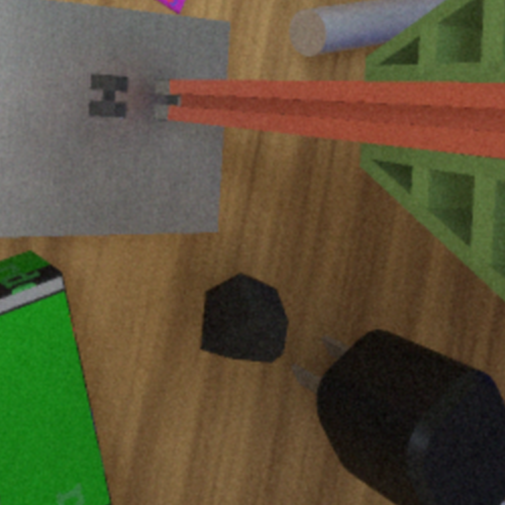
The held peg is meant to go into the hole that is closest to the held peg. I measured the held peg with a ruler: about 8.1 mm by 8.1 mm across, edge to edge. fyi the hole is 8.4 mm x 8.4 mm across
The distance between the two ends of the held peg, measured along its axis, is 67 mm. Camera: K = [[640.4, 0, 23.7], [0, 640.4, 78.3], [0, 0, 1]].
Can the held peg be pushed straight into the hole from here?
Yes. It's lined up and straight, so guide it straight in.

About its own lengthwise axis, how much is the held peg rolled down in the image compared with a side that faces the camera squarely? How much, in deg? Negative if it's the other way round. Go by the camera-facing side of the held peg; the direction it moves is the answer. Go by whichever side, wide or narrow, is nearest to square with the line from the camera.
0

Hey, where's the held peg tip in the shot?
[186, 100]

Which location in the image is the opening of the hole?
[172, 100]

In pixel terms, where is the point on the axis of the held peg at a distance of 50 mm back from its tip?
[416, 115]

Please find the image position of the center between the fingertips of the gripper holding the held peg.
[378, 112]

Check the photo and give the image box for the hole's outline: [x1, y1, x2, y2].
[154, 78, 190, 121]

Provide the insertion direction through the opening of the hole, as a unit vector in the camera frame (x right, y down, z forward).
[-0.36, -0.01, 0.93]

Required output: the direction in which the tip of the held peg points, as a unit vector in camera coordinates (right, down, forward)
[-0.36, -0.01, 0.93]

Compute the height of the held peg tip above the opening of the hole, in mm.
4.9 mm

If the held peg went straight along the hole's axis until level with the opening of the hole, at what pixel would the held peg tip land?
[172, 99]

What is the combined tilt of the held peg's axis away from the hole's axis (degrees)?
0°
